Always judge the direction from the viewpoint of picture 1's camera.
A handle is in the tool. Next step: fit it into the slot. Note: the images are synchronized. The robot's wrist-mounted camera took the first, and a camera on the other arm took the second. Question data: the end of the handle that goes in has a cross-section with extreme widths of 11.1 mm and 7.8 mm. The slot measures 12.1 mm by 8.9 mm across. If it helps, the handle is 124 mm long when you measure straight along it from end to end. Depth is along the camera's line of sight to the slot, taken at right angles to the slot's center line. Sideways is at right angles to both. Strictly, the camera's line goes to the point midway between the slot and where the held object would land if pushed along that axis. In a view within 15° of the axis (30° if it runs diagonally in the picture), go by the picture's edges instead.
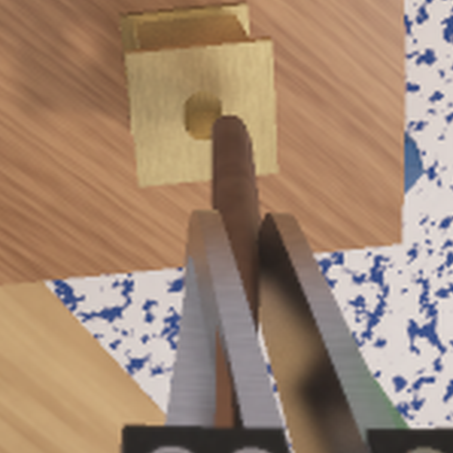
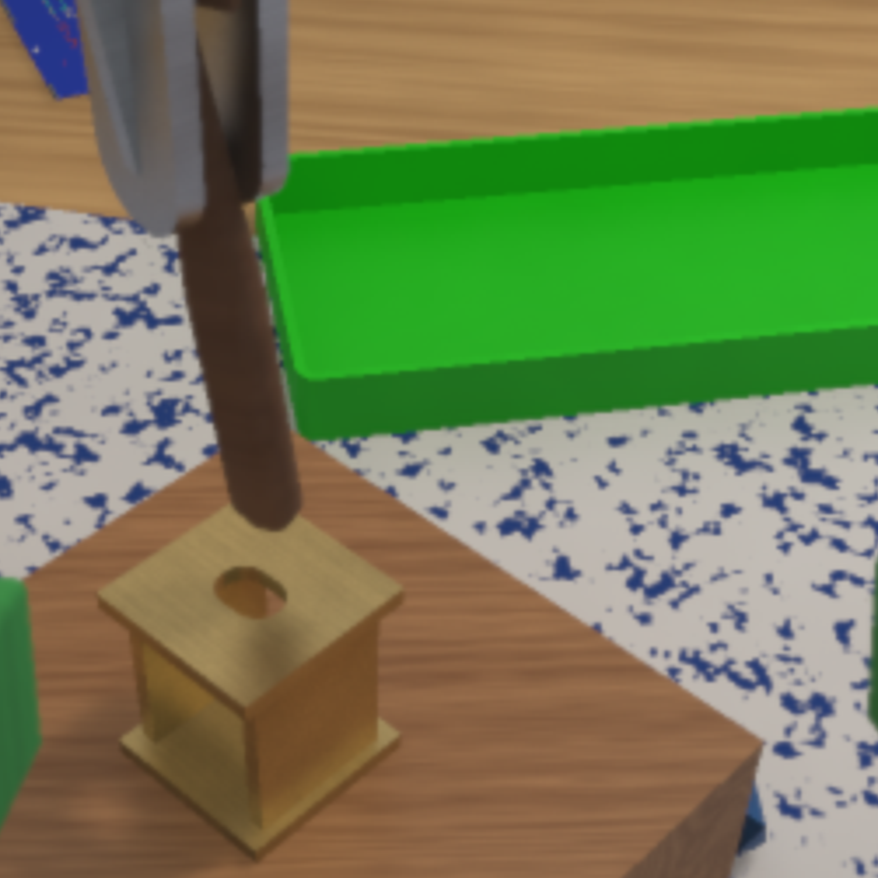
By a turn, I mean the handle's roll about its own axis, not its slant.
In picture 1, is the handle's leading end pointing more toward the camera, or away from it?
Away
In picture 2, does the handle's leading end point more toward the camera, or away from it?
Away
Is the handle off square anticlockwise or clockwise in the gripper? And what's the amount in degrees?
Anticlockwise, 27 deg
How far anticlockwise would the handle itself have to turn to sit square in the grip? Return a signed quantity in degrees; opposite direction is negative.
-27
